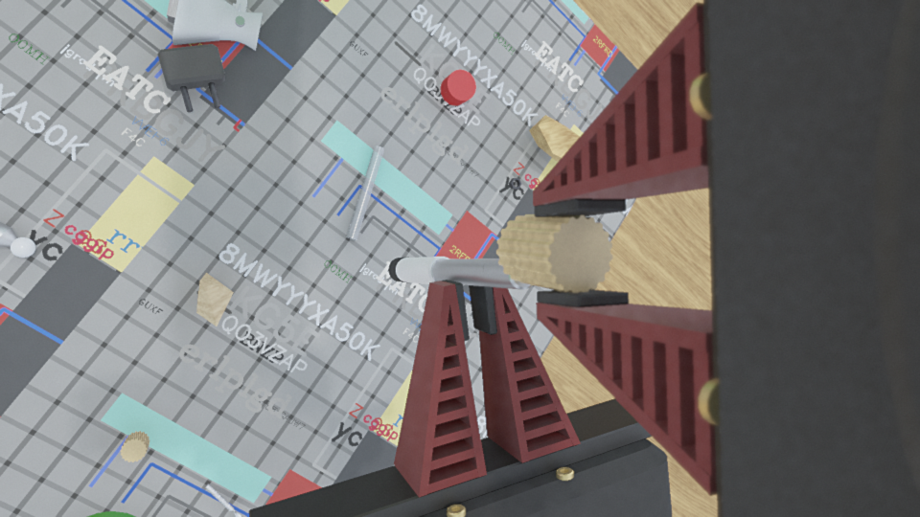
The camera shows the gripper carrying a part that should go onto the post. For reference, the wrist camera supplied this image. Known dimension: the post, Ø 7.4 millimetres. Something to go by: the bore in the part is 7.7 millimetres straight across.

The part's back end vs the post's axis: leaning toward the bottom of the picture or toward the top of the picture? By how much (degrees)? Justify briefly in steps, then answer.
Leading end at x=526, y=248
20 mm back along its center line: x=580, y=255
If it were straight, that would be at x=576, y=246
The difference has a component of 8.9 px toward the bottom of the picture
At about 5.05 px/mm, that's 8.9 / 5.05 = 1.8 mm
Its back end leans asin(1.8 / 20) = 5° that way, so its leading end points toward the top of the picture
Answer: Down, 5°

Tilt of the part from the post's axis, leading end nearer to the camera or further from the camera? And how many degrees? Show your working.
Leading end at x=526, y=248
20 mm back along its center line: x=580, y=255
If it were straight, that would be at x=576, y=246
The difference has a component of 3.8 px further from the camera
At about 4.26 px/mm, that's 3.8 / 4.26 = 0.9 mm
Its back end leans asin(0.9 / 20) = 3° that way, so its leading end points nearer to the camera
Answer: Nearer, 3°

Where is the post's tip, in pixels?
x=524, y=273

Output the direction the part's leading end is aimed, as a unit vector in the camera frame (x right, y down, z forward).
[-0.42, -0.08, 0.90]

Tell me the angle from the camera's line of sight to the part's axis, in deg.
32°

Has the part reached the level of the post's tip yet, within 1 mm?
Yes

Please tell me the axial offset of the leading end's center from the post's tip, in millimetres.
0.9 mm

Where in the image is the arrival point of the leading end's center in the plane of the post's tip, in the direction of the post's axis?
x=524, y=248

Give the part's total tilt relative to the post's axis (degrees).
6°
